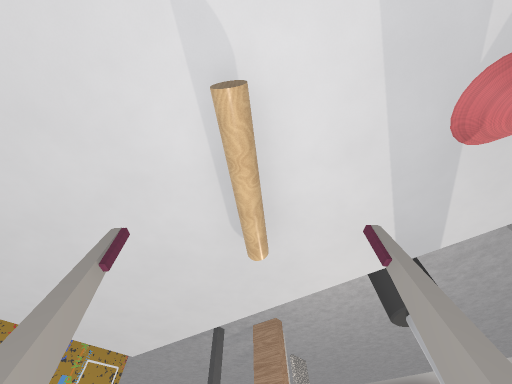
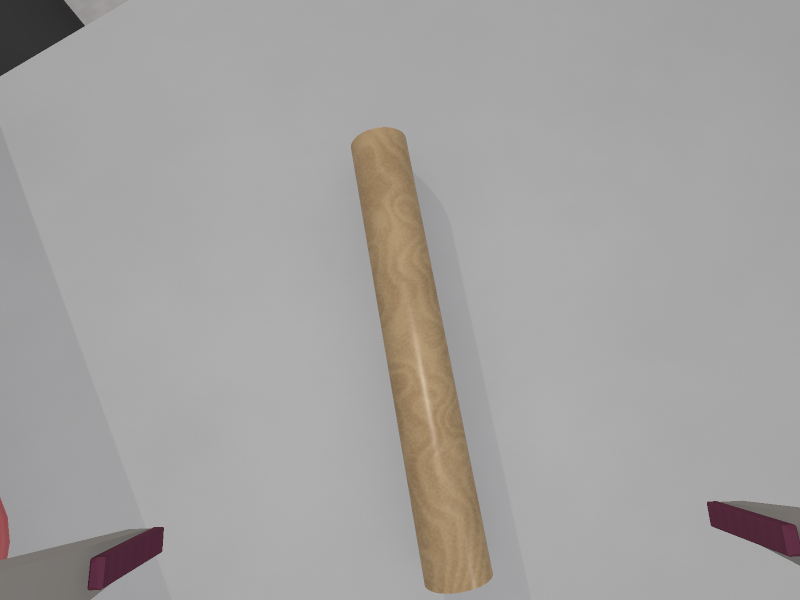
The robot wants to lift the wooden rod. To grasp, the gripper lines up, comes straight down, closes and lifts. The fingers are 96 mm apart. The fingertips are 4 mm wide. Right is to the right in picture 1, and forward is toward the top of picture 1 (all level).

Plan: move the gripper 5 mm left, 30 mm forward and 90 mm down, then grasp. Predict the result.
It's held firmly, and lifts cleanly.

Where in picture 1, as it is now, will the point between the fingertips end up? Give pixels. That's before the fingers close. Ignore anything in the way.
(239, 97)

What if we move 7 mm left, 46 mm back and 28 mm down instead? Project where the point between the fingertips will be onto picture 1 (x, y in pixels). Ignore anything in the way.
(239, 245)

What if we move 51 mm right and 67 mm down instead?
(324, 152)

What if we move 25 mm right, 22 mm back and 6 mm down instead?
(300, 249)

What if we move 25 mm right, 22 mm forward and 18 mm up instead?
(336, 221)
